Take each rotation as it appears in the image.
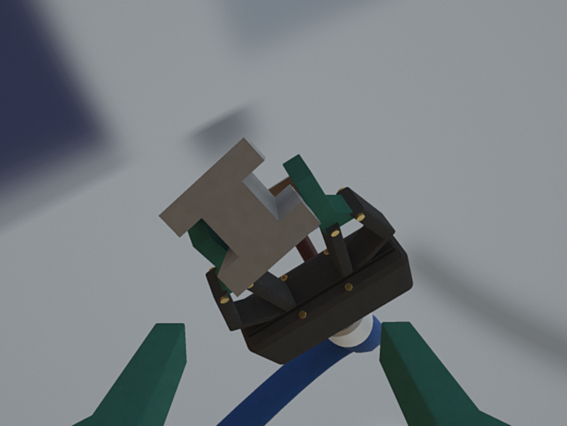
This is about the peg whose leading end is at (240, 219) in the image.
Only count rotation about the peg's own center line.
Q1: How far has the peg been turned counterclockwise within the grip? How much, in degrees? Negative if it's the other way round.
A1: 10
